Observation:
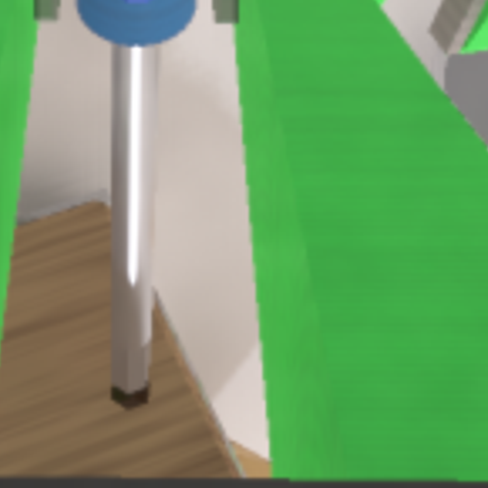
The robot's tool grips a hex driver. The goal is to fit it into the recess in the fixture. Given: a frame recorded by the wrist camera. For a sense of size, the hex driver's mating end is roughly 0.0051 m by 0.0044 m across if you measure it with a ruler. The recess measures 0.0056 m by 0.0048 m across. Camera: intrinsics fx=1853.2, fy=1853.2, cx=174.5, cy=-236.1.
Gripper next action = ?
It's lined up and straight, so push it straight in.
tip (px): [130, 377]
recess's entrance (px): [130, 390]
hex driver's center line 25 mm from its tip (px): [132, 259]
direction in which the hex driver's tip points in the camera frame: [-0.02, 0.76, 0.64]
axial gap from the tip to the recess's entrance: 3.3 mm
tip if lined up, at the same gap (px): [130, 376]
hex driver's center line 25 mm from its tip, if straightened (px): [132, 259]
